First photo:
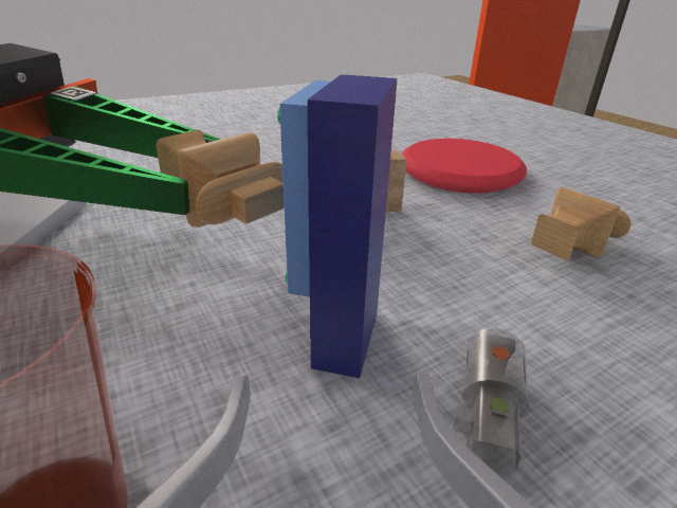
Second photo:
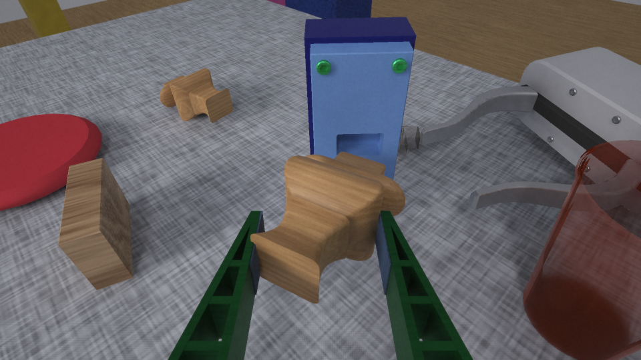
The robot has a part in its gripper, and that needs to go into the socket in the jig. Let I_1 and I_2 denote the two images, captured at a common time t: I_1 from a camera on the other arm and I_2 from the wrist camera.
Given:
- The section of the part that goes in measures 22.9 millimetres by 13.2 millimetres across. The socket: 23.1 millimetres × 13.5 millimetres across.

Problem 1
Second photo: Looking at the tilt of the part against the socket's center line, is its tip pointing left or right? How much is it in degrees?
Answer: 27° right
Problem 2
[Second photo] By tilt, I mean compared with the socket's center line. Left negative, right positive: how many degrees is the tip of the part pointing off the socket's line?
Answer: 27°
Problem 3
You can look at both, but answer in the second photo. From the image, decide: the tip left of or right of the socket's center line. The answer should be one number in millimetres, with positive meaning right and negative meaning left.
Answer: -0.6
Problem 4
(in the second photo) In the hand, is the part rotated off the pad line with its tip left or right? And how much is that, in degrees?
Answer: 29° right
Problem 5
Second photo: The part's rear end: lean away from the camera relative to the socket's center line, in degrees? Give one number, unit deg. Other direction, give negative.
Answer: -10
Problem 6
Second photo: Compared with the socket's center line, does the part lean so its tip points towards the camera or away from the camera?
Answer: away
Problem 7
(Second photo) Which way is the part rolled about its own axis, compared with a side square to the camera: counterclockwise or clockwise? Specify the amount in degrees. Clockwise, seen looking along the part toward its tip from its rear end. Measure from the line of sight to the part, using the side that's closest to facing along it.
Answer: 24° counterclockwise
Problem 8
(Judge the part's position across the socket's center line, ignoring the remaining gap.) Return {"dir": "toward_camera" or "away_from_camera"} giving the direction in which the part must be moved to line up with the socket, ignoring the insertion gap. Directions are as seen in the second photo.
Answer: {"dir": "toward_camera"}
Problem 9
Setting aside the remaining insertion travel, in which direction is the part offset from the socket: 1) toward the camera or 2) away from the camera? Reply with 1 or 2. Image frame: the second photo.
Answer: 2
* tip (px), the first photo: [265, 203]
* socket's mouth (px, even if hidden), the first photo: [299, 204]
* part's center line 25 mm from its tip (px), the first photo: [230, 183]
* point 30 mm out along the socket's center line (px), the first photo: [235, 196]
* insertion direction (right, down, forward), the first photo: [0.97, 0.14, -0.19]
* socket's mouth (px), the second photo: [359, 144]
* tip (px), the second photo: [361, 168]
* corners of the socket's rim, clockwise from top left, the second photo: [336, 134], [384, 133], [381, 155], [336, 155]
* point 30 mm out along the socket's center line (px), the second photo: [365, 186]
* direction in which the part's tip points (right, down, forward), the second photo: [0.48, -0.55, 0.69]
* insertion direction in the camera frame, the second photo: [0.00, -0.68, 0.74]
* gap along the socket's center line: 15.9 mm
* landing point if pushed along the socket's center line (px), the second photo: [358, 147]
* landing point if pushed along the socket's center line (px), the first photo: [300, 208]
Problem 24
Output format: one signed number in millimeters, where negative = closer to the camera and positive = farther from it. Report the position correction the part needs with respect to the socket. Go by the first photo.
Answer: -1.1
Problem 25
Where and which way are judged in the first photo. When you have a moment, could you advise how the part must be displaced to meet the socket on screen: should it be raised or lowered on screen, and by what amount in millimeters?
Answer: Raised, 1.5 mm
